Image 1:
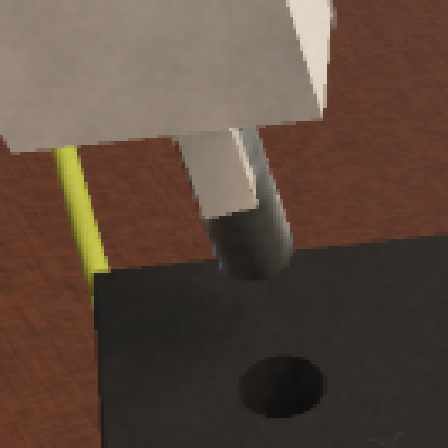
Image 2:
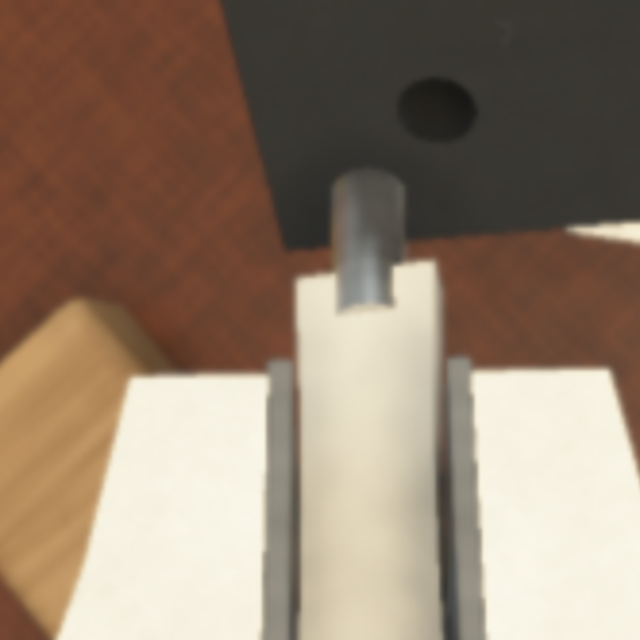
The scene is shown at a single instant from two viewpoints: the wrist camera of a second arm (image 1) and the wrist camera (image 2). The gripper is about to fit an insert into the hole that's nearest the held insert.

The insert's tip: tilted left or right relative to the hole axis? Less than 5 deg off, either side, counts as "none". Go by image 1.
right
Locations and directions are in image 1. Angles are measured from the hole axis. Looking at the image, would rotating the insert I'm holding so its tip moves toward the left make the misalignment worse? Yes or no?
No
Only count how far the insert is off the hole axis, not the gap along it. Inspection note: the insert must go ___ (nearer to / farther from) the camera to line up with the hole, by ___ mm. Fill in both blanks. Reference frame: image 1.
Nearer to, 3.6 mm
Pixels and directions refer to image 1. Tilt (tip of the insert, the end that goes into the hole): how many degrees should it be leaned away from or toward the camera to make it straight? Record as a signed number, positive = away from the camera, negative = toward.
-5°
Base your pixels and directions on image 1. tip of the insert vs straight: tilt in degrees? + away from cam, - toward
+5°
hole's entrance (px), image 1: (281, 386)
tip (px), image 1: (256, 253)
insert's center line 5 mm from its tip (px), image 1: (233, 188)
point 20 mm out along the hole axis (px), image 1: (254, 89)
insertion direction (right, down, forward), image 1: [0.01, 0.71, 0.71]
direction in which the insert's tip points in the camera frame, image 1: [0.16, 0.62, 0.76]
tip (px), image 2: (367, 192)
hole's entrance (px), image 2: (436, 110)
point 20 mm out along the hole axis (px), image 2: (409, 337)
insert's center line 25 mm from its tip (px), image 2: (373, 561)
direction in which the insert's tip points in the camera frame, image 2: [-0.01, -0.71, 0.71]
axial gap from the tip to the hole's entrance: 6.5 mm
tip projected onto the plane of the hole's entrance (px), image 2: (377, 124)
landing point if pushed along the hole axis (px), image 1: (264, 341)
